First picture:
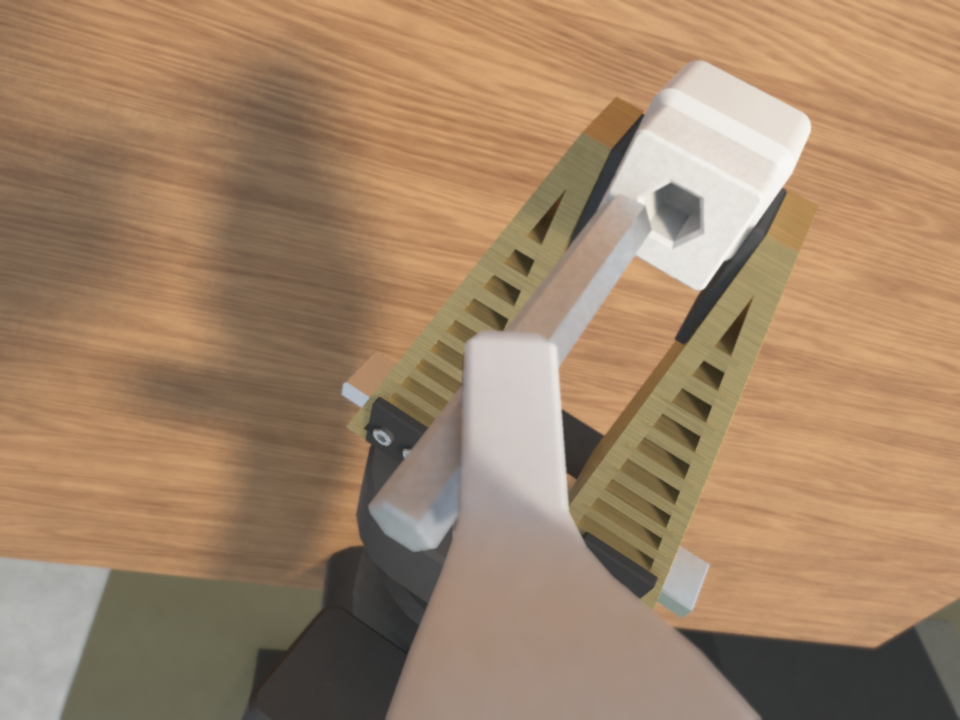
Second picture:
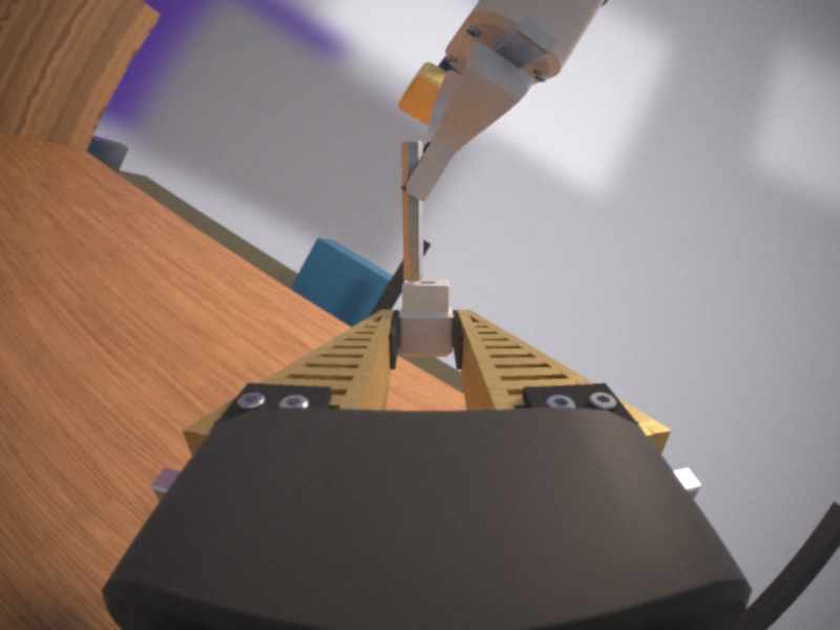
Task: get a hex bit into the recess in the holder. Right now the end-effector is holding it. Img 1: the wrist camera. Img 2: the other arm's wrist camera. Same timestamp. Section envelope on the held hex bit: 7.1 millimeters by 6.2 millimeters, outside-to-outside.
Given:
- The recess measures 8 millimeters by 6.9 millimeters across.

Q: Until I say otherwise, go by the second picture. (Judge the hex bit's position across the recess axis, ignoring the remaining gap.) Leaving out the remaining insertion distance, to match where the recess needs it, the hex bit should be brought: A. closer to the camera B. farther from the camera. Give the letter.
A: B

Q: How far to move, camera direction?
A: 2.3 mm away from the camera.

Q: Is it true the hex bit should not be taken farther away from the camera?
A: No

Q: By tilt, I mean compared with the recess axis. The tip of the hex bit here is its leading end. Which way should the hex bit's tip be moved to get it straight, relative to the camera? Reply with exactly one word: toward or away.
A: toward

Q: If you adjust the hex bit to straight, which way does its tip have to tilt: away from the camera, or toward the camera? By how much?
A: Toward the camera, 10 degrees

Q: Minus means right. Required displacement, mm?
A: -4.5 mm
